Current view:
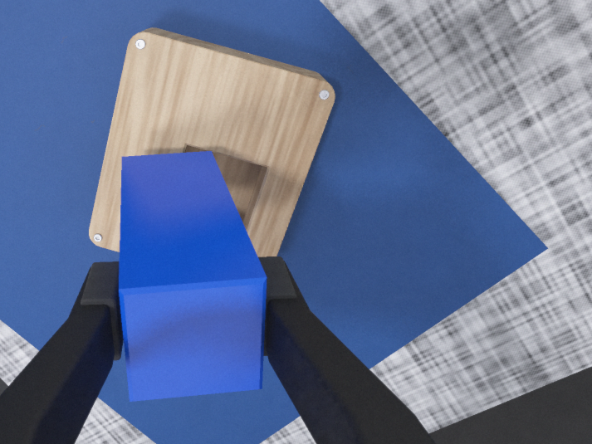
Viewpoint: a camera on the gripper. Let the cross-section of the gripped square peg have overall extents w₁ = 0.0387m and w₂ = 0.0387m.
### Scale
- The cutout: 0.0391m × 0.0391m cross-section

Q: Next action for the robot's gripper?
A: Tilt the gripped square peg's back end 11° left, pivoting on its tip. Turn it 16° clockwise, as seen from its back end. Shift the gripped square peg 21 mm right and 2 mm away from the camera. Then slide it straight in.
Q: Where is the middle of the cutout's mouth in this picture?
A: [215, 194]
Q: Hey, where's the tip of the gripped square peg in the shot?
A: [168, 193]
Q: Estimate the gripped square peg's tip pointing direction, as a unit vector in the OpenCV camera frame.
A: [-0.09, -0.41, 0.91]
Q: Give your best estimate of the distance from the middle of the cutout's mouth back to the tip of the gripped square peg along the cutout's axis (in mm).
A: 17 mm
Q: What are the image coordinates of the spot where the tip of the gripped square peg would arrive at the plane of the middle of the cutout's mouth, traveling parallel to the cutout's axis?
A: [172, 180]
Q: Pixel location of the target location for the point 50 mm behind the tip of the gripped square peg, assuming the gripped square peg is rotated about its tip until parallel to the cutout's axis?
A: [151, 243]
